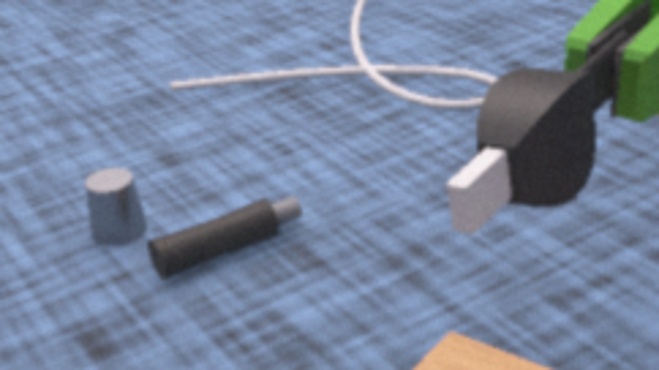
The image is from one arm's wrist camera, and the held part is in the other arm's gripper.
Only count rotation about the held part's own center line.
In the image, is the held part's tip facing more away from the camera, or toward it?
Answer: Toward
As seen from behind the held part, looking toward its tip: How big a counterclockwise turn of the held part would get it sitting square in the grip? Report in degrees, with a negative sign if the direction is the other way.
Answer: +7.5
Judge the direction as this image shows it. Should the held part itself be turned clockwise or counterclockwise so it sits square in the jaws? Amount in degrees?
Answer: Clockwise, 7.5°
